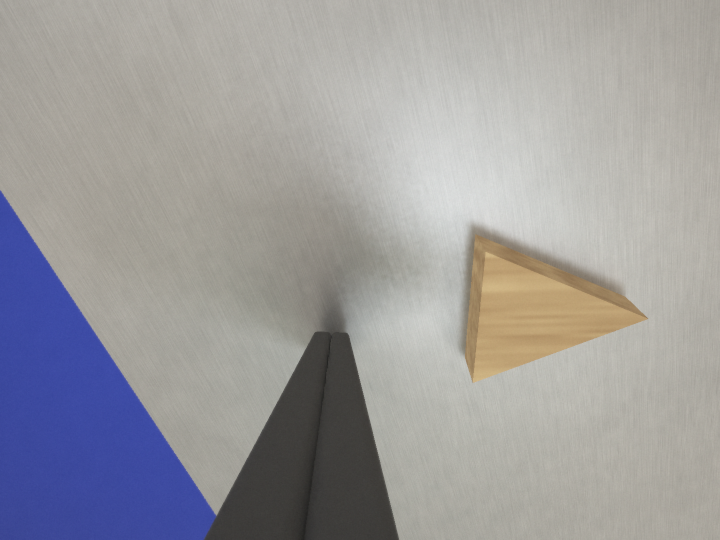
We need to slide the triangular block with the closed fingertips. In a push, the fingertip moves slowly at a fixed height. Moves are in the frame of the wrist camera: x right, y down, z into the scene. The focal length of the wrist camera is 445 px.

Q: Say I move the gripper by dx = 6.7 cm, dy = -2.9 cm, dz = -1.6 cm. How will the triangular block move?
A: It slides, and turns clockwise by about 20° (seen from above).

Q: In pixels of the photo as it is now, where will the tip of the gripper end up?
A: (520, 271)

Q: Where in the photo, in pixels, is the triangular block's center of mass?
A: (527, 309)

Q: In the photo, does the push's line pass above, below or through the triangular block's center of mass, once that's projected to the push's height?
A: Above it
